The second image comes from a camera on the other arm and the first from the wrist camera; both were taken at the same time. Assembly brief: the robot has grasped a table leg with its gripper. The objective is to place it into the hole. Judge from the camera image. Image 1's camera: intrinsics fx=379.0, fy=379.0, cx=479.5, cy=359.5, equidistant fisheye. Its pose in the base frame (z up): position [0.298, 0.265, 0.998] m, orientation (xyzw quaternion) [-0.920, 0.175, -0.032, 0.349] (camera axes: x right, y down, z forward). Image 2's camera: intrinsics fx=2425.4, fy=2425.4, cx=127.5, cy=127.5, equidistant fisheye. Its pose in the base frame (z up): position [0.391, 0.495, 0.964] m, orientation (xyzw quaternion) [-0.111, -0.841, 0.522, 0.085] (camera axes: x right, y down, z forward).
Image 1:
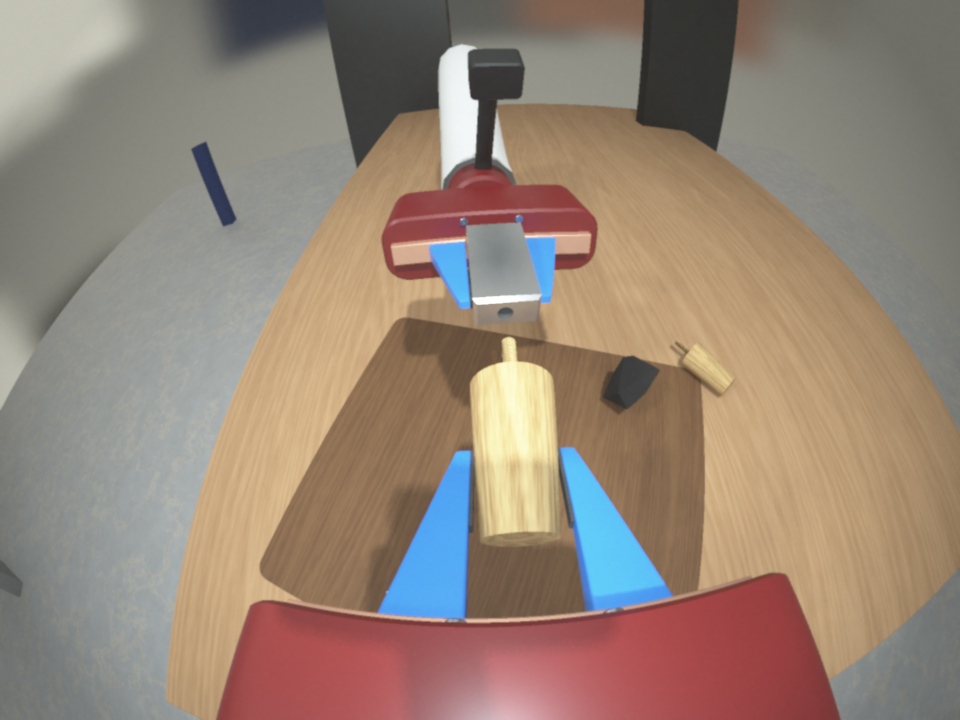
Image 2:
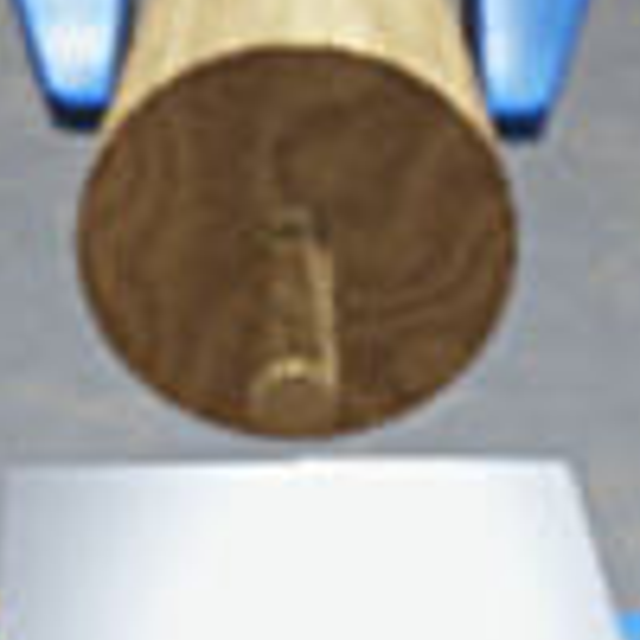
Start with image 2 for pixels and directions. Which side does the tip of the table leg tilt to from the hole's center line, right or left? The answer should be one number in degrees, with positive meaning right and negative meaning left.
-4
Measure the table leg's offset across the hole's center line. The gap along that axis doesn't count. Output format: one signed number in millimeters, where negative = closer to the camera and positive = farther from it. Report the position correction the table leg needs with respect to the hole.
0.9
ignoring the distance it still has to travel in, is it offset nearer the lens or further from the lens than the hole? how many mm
nearer the lens, 0.9 mm
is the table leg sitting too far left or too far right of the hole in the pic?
too far right
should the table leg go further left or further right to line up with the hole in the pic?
further left
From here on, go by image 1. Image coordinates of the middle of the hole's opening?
(505, 313)
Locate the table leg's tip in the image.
(508, 341)
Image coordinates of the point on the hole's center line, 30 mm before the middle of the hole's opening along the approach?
(513, 363)
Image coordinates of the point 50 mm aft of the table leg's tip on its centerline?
(515, 447)
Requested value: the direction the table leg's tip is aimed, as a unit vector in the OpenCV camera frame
[-0.01, -0.79, 0.62]
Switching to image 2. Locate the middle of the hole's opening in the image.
(299, 578)
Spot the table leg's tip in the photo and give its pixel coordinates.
(294, 406)
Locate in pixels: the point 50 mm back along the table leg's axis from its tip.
(297, 113)
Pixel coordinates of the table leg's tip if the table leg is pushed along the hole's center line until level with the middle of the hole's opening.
(314, 563)
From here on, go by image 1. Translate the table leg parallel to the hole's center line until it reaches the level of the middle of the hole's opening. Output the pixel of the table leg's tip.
(503, 311)
